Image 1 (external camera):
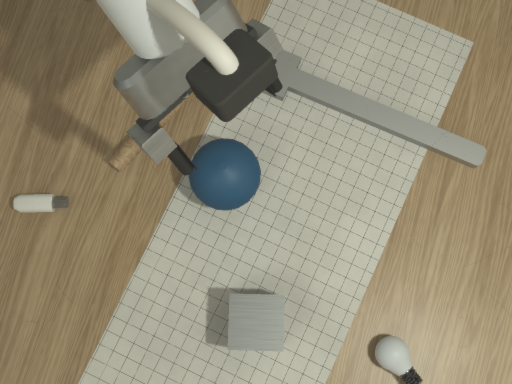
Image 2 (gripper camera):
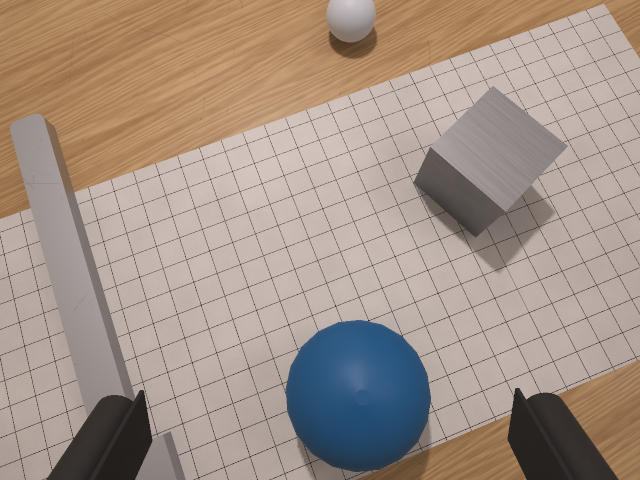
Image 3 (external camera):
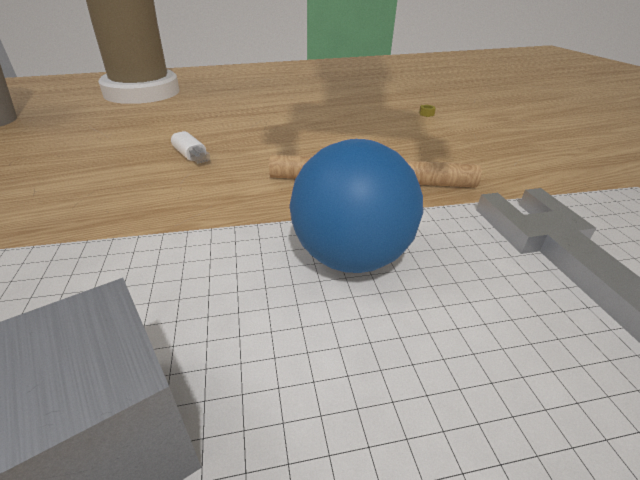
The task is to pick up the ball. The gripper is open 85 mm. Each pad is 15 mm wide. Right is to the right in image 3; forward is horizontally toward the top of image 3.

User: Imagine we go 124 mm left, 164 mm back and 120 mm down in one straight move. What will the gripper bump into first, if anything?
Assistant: Nothing
